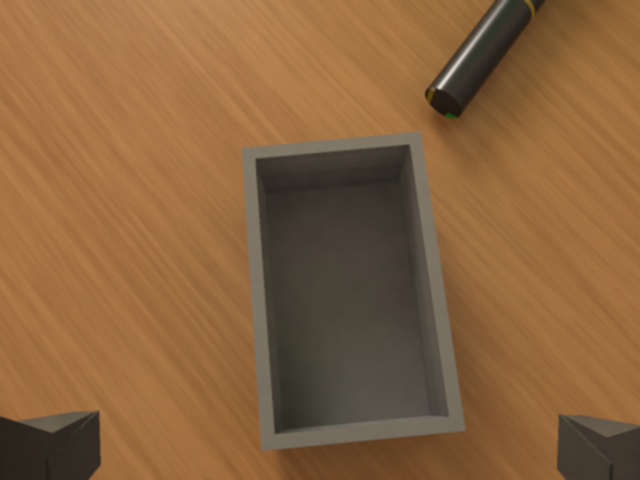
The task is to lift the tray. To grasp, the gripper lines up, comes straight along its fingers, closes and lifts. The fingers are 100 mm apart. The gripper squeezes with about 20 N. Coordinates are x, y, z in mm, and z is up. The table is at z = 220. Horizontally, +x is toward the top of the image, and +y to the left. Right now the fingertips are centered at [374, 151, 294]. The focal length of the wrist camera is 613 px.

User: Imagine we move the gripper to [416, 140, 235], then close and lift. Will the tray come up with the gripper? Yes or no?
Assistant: Yes

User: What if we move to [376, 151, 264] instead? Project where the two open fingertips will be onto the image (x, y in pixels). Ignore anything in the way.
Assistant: [141, 425] and [515, 428]

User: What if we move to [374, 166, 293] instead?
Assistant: [38, 437] and [488, 440]
